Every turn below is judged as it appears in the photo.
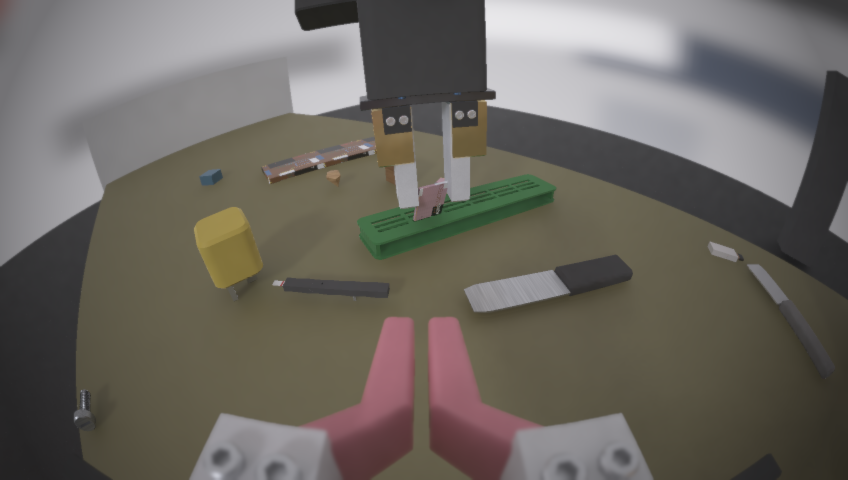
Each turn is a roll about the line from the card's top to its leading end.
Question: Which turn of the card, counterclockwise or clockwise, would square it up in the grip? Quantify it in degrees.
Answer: clockwise, 18.3°
